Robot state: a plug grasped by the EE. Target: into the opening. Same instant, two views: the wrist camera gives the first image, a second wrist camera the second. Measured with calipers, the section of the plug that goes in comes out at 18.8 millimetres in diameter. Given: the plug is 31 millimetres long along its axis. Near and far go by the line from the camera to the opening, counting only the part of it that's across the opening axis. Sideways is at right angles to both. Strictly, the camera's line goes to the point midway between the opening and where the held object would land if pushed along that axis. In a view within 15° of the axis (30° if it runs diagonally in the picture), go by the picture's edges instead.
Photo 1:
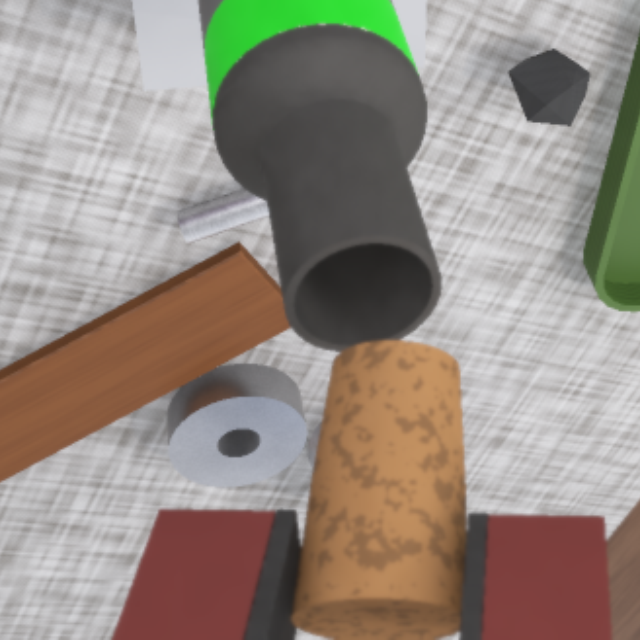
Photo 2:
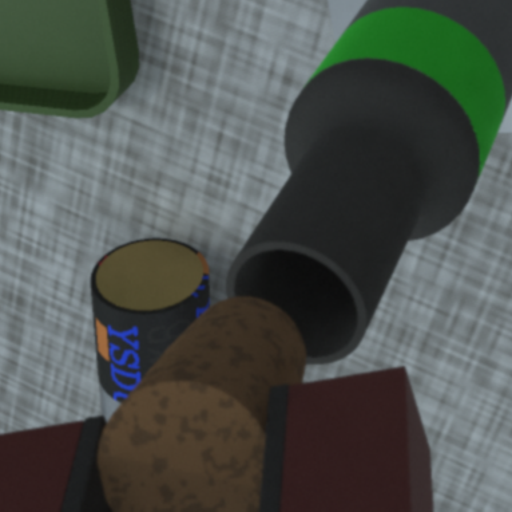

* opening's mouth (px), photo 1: [364, 296]
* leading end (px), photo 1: [396, 368]
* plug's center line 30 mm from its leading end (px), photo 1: [380, 611]
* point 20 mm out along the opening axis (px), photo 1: [391, 407]
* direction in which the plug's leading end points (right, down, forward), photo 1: [-0.01, -0.80, 0.60]
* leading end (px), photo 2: [246, 355]
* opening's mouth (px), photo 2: [295, 304]
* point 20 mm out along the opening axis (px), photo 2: [240, 401]
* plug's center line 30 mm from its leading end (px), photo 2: [188, 463]
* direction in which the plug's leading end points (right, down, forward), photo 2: [0.13, -0.10, 0.99]
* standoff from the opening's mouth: 12.8 mm
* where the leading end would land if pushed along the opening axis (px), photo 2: [280, 296]
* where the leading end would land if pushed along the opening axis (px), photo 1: [379, 300]
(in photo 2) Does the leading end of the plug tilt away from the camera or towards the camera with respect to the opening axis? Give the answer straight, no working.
away
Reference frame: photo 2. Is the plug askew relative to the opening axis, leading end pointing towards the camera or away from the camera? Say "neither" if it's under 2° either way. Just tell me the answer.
away
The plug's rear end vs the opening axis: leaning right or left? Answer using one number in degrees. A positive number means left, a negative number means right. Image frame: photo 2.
-1.0
